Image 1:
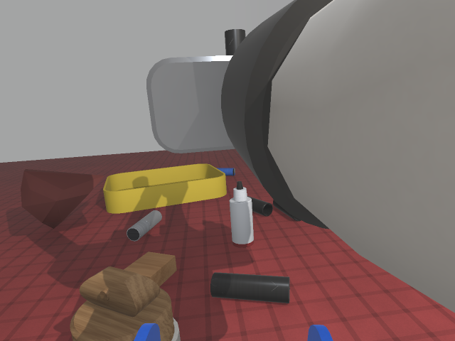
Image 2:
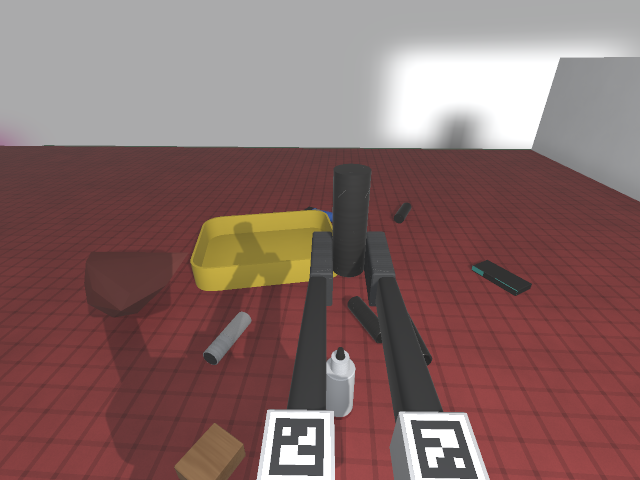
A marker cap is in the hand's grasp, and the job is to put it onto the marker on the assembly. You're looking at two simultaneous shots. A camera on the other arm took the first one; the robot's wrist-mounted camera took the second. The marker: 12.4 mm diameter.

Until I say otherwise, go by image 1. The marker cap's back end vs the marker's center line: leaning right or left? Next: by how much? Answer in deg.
0 degrees
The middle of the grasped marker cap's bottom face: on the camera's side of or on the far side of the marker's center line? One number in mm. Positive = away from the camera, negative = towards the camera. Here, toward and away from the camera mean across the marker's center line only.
-10.9
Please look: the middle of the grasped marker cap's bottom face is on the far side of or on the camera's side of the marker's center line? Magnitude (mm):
camera's side, 10.9 mm
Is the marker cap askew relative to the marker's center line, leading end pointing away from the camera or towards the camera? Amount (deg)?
away, 1 degree
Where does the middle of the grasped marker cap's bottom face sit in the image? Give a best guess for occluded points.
[238, 99]
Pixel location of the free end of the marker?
[239, 181]
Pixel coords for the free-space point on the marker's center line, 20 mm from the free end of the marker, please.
[238, 158]
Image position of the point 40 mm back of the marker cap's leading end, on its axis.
[235, 44]
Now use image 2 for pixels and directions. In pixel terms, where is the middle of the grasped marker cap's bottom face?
[347, 268]
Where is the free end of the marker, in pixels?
[340, 349]
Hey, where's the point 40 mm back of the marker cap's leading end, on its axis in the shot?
[351, 189]
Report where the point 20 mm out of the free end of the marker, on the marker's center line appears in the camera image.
[341, 325]
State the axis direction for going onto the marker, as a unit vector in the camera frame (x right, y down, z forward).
[0.01, 0.87, 0.49]
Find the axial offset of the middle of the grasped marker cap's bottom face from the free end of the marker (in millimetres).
68.2 mm
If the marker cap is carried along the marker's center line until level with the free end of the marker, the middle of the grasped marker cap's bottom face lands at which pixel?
[343, 364]
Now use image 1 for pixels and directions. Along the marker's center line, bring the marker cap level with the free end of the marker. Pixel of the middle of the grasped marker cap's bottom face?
[243, 184]
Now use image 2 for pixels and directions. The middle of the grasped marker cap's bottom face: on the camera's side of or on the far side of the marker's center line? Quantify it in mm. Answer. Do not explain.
camera's side, 11.1 mm
